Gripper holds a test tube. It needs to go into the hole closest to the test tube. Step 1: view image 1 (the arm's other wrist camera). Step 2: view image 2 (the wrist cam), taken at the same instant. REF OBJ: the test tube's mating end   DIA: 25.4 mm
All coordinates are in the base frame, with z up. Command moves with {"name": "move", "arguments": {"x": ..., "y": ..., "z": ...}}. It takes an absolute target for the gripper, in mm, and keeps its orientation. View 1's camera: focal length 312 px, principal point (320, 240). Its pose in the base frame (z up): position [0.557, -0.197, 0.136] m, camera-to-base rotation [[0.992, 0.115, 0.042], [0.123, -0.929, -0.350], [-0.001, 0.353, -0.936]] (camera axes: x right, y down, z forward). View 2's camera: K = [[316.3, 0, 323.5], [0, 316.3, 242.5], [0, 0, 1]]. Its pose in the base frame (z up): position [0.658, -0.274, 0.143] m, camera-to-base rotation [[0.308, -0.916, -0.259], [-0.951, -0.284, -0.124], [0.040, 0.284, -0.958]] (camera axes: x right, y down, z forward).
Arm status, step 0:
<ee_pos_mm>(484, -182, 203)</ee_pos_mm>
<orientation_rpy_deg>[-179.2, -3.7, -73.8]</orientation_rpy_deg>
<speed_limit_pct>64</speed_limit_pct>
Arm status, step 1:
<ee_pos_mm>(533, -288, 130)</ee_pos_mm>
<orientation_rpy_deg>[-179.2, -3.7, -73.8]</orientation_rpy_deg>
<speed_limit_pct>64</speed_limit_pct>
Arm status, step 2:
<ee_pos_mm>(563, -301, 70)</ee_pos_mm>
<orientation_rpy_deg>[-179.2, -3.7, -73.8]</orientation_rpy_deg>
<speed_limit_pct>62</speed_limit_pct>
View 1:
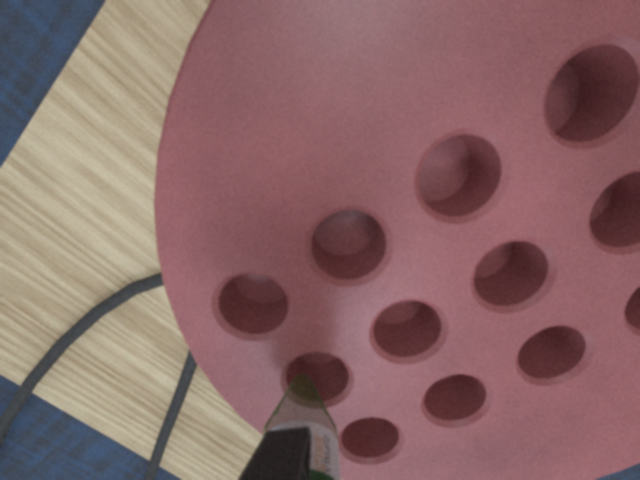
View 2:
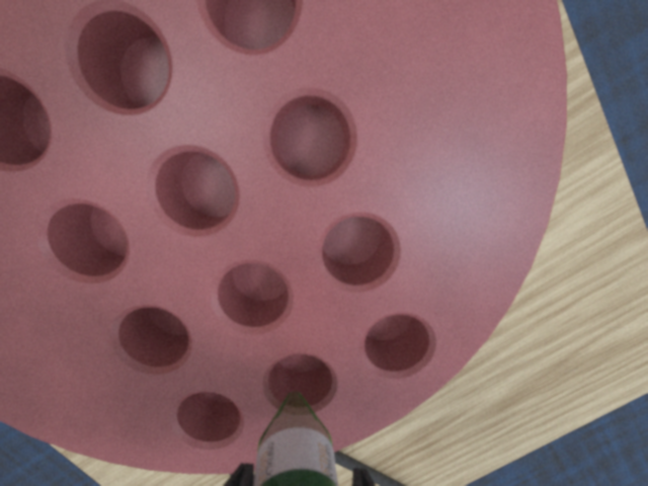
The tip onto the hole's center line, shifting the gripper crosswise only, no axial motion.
{"name": "move", "arguments": {"x": 569, "y": -302, "z": 70}}
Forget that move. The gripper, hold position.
{"name": "move", "arguments": {"x": 563, "y": -301, "z": 70}}
